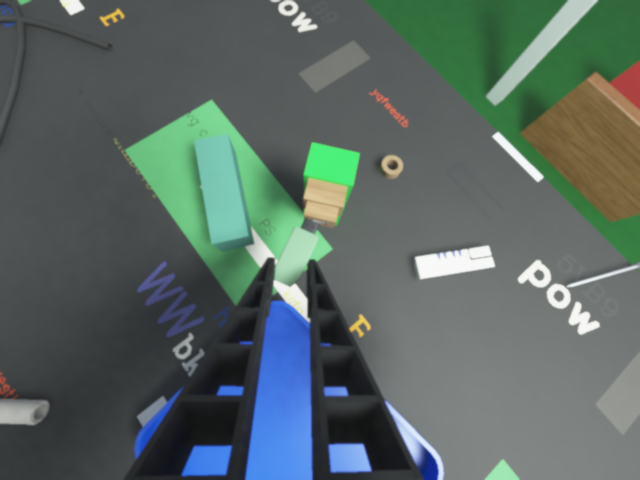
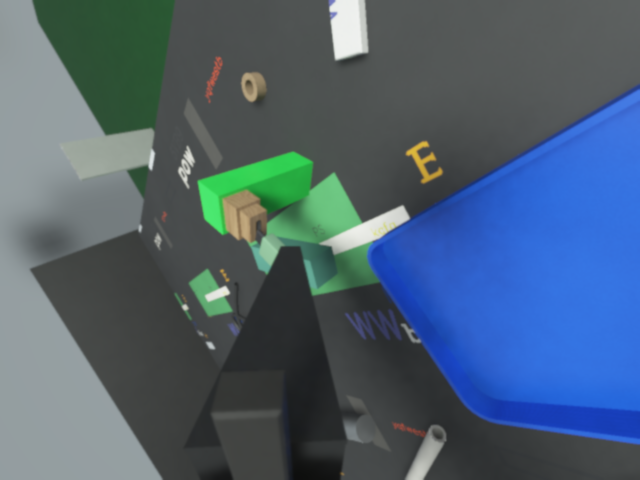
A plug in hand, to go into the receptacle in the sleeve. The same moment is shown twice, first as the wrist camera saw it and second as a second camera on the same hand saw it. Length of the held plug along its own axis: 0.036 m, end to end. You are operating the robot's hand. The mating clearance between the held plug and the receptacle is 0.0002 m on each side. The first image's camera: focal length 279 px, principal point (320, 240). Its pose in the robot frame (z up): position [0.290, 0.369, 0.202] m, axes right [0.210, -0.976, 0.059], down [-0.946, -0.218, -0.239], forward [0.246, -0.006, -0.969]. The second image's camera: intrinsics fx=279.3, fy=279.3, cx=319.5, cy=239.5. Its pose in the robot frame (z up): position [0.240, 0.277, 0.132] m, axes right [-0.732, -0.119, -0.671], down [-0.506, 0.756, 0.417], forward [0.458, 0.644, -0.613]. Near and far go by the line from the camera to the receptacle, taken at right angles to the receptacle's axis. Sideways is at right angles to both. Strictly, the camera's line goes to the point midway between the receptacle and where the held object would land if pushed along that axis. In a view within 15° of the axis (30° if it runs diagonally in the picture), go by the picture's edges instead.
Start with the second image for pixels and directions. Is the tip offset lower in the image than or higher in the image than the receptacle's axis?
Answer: Lower

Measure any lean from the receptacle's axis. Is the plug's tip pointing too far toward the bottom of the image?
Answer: No

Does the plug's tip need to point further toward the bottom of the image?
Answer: Yes

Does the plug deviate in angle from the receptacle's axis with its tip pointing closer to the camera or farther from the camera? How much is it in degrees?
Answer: 10° closer

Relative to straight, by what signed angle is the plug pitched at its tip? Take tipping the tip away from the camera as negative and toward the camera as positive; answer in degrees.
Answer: +10°
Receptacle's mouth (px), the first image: (319, 221)
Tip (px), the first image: (312, 221)
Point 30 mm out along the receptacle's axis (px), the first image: (306, 277)
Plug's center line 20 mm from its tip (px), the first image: (296, 255)
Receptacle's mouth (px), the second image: (258, 227)
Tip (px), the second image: (257, 234)
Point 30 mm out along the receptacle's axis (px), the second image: (298, 257)
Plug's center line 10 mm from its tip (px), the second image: (269, 247)
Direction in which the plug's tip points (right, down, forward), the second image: [-0.69, -0.65, 0.32]
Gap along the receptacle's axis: 0.0009 m
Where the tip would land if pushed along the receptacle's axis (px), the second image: (256, 233)
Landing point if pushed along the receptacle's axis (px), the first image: (312, 219)

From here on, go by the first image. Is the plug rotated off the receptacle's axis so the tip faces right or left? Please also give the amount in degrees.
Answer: 12° right

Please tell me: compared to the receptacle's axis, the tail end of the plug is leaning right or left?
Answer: Left
